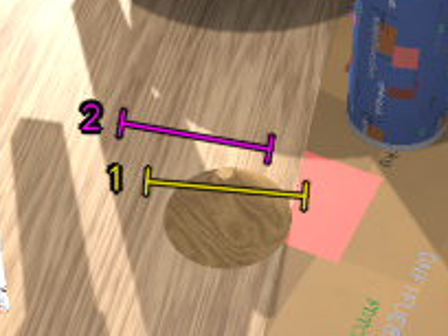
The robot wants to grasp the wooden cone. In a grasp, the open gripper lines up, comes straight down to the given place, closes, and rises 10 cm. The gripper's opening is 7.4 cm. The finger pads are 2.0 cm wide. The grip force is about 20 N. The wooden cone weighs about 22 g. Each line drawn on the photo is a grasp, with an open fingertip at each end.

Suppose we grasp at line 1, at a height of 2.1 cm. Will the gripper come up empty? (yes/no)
yes
